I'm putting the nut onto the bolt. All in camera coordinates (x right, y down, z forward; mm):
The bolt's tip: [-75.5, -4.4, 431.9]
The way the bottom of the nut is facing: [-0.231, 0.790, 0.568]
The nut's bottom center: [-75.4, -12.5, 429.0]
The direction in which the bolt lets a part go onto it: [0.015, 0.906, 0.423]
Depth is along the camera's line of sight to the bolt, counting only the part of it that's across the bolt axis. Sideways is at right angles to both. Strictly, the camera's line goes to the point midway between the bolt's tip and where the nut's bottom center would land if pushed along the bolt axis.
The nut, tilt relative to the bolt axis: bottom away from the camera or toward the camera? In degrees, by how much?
away, 13.3°
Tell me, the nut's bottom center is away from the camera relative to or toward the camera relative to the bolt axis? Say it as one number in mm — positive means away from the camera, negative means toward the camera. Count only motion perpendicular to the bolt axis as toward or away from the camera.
1
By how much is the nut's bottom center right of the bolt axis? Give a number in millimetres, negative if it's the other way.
0
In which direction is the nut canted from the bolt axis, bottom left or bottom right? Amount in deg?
left, 11.9°
